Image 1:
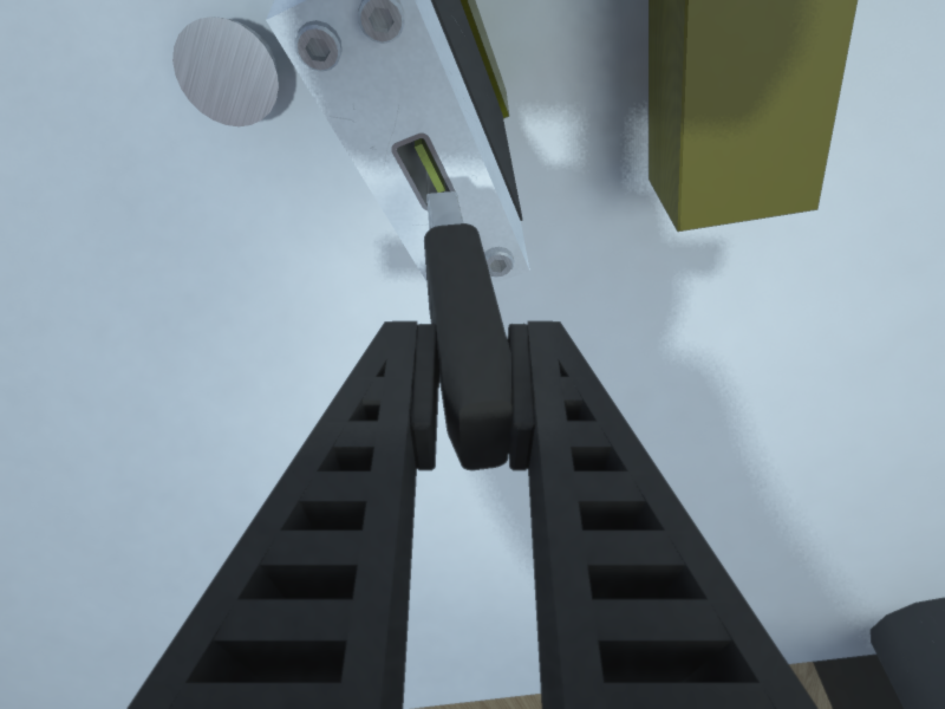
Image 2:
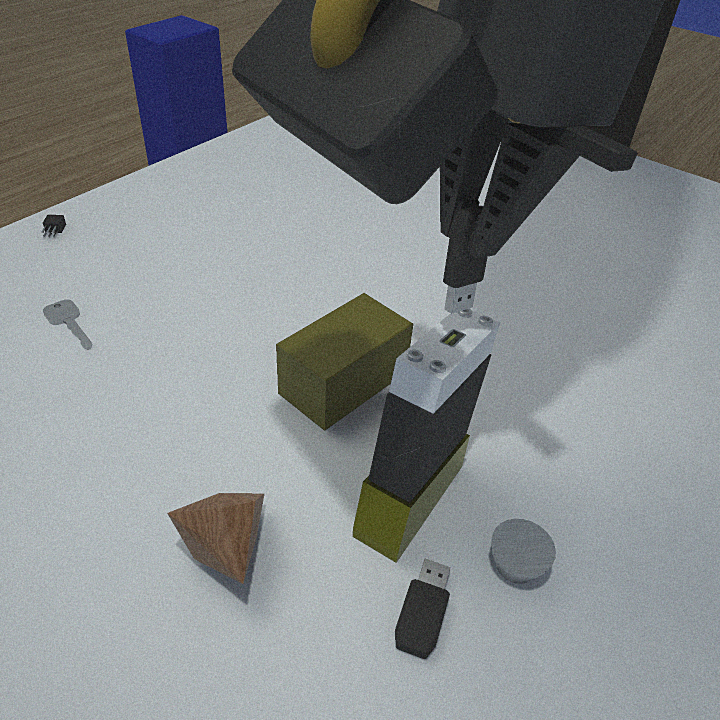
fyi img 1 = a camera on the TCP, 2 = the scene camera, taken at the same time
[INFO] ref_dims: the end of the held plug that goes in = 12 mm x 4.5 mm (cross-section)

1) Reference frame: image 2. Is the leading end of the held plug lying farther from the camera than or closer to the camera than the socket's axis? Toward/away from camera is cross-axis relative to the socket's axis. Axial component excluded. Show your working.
Image 2: tip at (458, 308), socket at (452, 338)
Image 1: tip at (443, 225), socket at (425, 174)
Let g be the gap along the axis, d the offset away from image 2's camera, and s the offset to the right in image 2
s ≈ -1.0 mm
In image 2 it looks 12.0 mm out along the axis: 0.87 g + 0.5 d = 12.0
In image 1 it looks 2.6 mm across the axis (right is positive): 0.66 d - 0.75 s = 2.6
Solving: g = 12.2 mm, d = 2.8 mm
Final answer: Farther
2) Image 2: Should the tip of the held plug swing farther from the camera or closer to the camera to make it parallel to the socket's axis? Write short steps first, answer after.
If it were straight, the held plug would be seen about 63° from end-on
It's seen about 65° from end-on
Its back end leans 65 - 63 = 2° farther from the camera, so its tip points closer to the camera
Final answer: Farther
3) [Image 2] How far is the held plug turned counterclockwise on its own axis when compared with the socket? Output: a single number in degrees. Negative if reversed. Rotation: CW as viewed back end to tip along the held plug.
-21
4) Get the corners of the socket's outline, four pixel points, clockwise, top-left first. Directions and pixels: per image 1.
(395, 148), (423, 136), (453, 197), (427, 207)
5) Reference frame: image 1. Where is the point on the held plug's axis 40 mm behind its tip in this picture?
(483, 430)
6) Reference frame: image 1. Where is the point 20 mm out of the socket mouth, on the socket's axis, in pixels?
(426, 249)
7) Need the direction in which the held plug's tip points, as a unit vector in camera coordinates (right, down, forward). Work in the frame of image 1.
[-0.15, -0.72, 0.67]
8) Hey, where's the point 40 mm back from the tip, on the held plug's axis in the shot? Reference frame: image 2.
(474, 212)
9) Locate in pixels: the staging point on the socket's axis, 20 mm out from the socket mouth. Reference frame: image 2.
(464, 295)
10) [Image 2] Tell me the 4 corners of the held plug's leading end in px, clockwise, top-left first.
(443, 309), (465, 303), (472, 307), (451, 314)
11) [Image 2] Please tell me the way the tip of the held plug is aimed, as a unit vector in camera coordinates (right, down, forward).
[-0.08, 0.86, 0.51]
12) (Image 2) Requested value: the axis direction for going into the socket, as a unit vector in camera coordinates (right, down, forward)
[-0.15, 0.82, 0.55]
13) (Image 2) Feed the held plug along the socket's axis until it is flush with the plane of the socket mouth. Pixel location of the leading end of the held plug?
(451, 334)
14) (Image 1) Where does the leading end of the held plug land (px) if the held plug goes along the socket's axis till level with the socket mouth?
(440, 181)
